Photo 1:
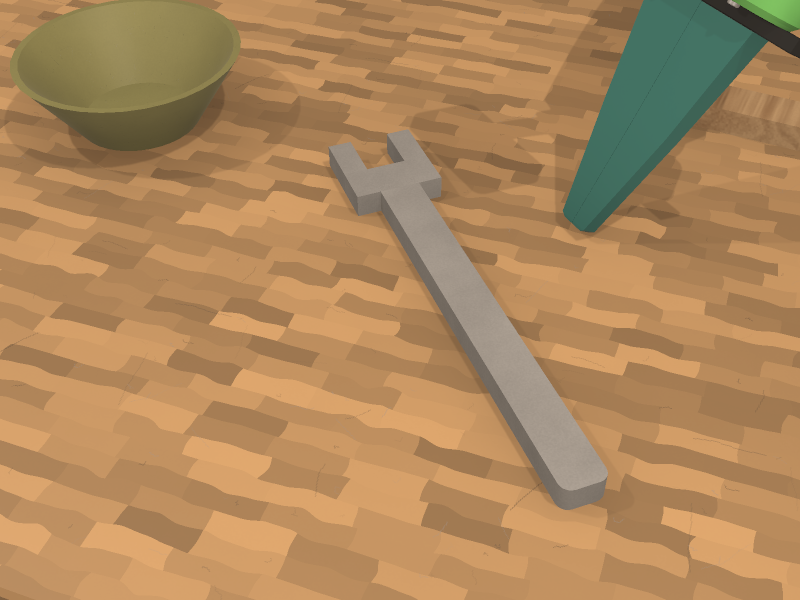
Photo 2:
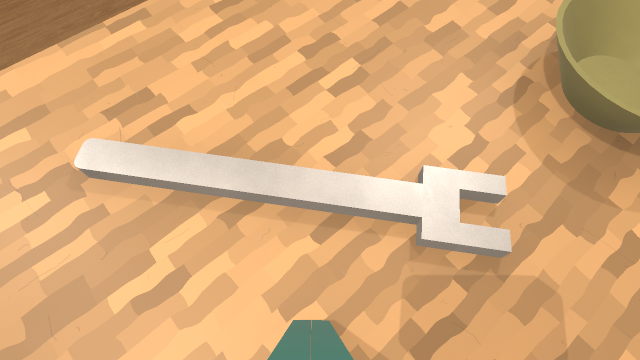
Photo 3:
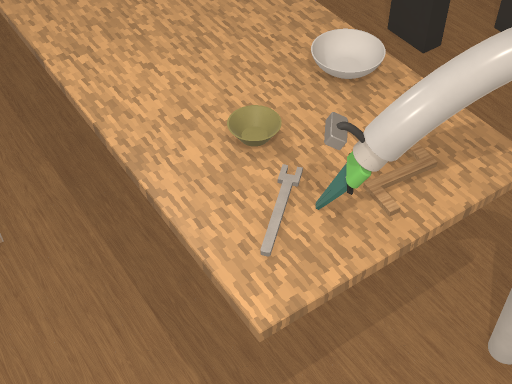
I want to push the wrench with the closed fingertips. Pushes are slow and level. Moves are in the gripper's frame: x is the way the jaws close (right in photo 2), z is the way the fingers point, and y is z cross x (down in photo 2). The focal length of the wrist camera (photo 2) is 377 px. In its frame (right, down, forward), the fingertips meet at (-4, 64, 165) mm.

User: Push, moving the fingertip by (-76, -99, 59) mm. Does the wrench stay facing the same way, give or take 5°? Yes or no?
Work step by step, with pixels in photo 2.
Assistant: The push goes from (311, 326) to (179, 110).
In photo 2, it goes mostly up.
The center of mass is at (308, 188).
The push's line passes left of the center of mass.
Pushing up, left of the center of mass, turns it clockwise.
Answer: No

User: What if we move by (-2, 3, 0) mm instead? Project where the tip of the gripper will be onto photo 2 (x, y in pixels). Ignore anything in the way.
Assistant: (305, 333)
